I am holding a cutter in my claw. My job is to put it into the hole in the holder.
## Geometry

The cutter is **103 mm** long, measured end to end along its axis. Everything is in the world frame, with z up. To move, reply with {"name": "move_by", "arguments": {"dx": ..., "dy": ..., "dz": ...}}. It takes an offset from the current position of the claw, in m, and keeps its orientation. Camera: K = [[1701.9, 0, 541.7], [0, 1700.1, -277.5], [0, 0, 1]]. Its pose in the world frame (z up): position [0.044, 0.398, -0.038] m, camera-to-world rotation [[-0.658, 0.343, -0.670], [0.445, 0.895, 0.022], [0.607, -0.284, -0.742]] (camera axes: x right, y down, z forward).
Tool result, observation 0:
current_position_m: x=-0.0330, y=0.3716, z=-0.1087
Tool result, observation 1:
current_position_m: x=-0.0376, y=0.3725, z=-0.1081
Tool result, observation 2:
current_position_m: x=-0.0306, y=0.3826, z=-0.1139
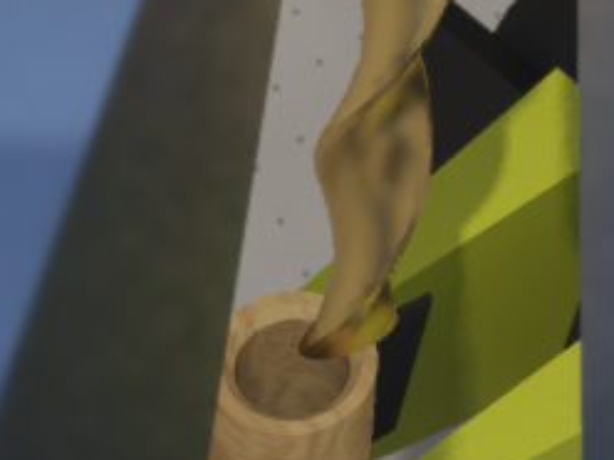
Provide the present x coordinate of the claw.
-0.0306
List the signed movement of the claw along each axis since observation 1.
x=0.0070, y=0.0101, z=-0.0058
